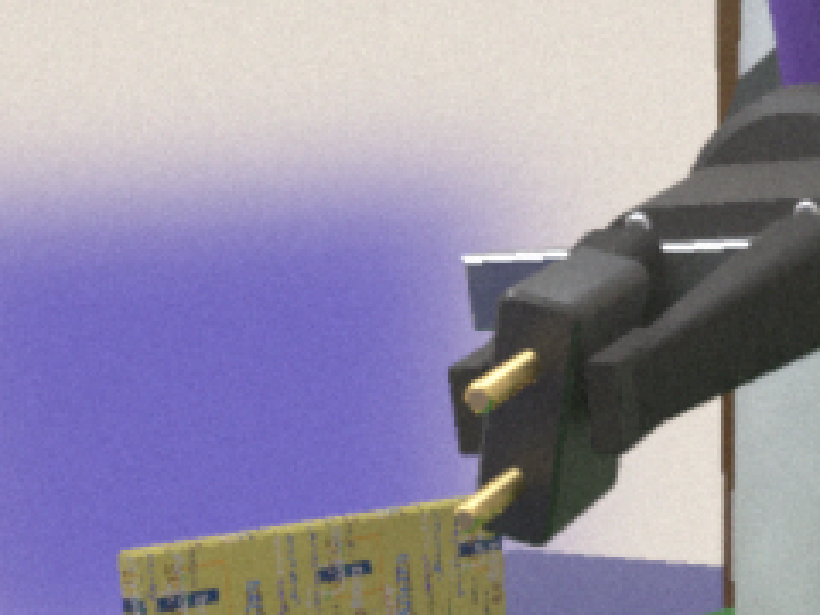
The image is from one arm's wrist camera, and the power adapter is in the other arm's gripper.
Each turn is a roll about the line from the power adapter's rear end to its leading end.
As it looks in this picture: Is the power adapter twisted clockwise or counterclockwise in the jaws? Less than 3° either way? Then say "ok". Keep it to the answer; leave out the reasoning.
Clockwise

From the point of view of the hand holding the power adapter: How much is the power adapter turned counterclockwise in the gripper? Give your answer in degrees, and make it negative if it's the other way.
+16

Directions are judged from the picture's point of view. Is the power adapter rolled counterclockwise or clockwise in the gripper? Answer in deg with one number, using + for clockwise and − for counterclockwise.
+16

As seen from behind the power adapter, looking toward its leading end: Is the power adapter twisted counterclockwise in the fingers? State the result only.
Yes
